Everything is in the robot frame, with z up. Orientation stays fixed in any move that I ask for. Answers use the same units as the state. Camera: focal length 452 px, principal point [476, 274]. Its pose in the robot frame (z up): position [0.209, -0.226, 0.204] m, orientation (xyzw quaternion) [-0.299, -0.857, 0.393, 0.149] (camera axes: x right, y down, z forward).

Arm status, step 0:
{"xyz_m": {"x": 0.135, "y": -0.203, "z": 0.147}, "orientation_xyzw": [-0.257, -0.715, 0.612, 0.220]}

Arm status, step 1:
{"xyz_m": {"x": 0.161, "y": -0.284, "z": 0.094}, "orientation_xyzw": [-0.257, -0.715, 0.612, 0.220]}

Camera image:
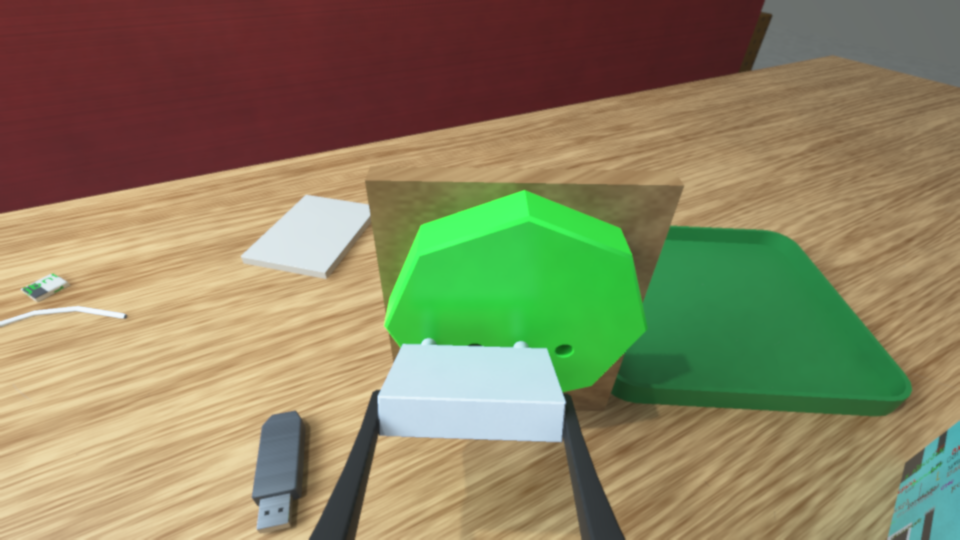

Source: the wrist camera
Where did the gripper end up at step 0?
{"x": 0.135, "y": -0.203, "z": 0.147}
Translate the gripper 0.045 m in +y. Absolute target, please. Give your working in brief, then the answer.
Now at {"x": 0.161, "y": -0.284, "z": 0.094}
Move by {"x": 0.000, "y": 0.045, "z": 0.000}
x: 0.161 + 0.000 = 0.161
y: -0.284 + 0.045 = -0.239
z: 0.094 + 0.000 = 0.094
Answer: {"x": 0.161, "y": -0.239, "z": 0.094}
